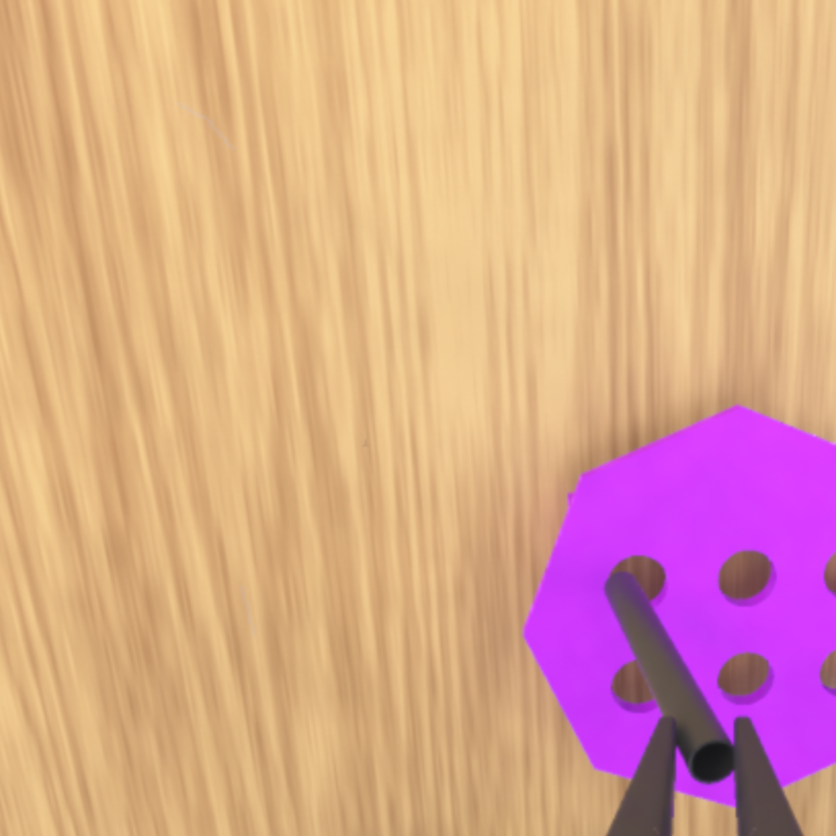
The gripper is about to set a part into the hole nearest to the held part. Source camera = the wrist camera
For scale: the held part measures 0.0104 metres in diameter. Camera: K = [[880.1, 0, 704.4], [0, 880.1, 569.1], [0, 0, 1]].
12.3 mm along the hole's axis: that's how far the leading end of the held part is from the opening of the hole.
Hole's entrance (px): [638, 584]
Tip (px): [621, 588]
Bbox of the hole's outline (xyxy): [607, 555, 668, 613]
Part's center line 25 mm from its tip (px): [639, 622]
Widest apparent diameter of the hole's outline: 61 px
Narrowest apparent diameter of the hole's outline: 57 px
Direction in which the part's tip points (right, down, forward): [-0.28, -0.35, 0.89]
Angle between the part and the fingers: 16 deg
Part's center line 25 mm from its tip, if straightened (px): [628, 617]
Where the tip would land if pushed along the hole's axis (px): [618, 575]
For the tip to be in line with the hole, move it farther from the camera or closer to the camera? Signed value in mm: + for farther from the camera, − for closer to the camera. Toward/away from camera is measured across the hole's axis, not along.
+4.5
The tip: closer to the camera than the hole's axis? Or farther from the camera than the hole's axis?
Closer
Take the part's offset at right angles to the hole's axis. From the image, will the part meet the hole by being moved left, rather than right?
No
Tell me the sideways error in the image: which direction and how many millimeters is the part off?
Left, 5.2 mm
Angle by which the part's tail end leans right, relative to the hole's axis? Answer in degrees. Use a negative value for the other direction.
+6
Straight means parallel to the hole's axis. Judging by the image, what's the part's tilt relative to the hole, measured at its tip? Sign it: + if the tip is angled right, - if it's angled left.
-6°
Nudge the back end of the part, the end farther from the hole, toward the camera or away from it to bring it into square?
Toward the camera
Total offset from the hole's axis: 6.9 mm
